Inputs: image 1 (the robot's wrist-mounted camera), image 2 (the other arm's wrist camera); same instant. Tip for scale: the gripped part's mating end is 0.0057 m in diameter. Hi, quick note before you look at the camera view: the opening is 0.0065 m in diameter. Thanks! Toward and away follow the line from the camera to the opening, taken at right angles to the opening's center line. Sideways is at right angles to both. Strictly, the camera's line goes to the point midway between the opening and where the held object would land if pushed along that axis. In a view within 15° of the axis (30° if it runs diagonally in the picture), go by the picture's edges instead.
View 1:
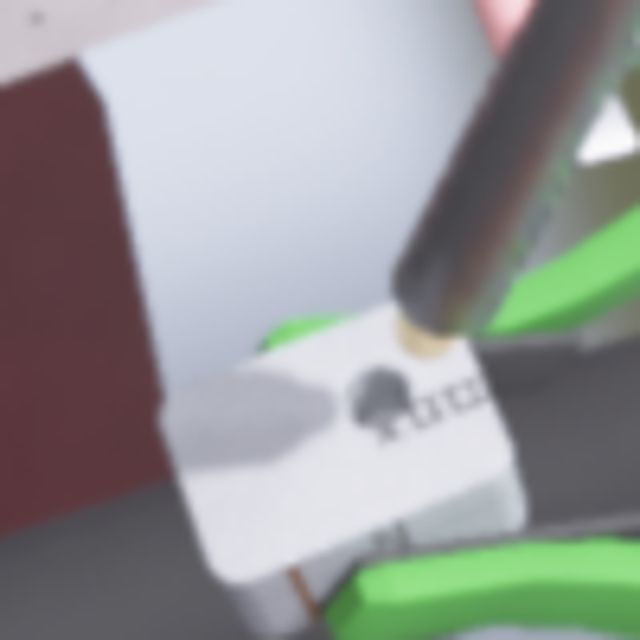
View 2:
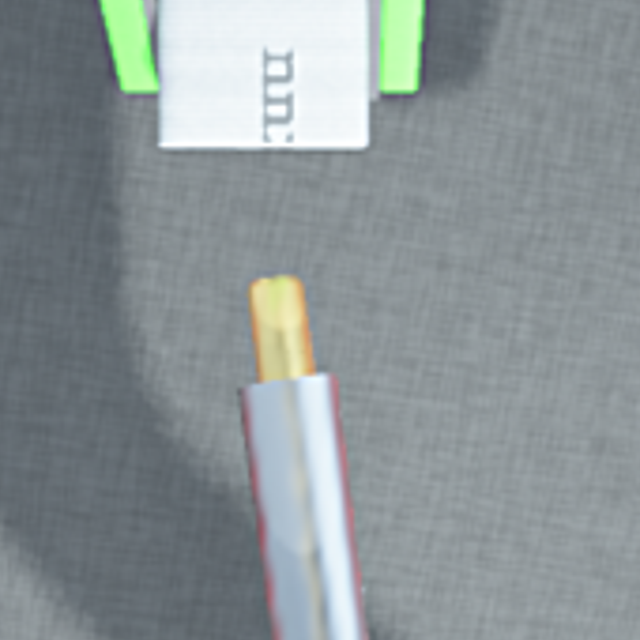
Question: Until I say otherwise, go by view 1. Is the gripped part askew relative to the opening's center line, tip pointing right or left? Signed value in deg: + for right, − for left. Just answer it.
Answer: -18
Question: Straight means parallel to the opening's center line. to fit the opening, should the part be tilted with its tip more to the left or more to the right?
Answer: right
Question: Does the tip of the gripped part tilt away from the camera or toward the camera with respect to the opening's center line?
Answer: away
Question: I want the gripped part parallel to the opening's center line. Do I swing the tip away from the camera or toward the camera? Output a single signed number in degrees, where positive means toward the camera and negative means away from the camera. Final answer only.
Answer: 7
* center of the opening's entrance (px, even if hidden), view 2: [249, 140]
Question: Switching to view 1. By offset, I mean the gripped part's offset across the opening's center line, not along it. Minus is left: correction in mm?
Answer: -5.8 mm
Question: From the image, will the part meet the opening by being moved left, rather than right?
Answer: Yes
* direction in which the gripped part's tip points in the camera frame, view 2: [-0.14, -0.97, 0.21]
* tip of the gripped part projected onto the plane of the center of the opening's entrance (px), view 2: [273, 144]
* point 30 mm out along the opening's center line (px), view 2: [251, 425]
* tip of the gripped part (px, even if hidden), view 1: [422, 335]
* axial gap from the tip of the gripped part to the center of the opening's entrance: 13.7 mm
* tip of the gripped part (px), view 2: [274, 281]
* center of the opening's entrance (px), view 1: [375, 396]
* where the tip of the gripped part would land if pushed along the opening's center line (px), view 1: [442, 398]
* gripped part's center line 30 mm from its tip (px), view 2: [313, 588]
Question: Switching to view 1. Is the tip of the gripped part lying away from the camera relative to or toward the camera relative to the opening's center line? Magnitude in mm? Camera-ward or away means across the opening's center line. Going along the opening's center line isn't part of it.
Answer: toward, 2.4 mm
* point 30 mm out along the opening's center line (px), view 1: [321, 250]
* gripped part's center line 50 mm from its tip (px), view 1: [568, 53]
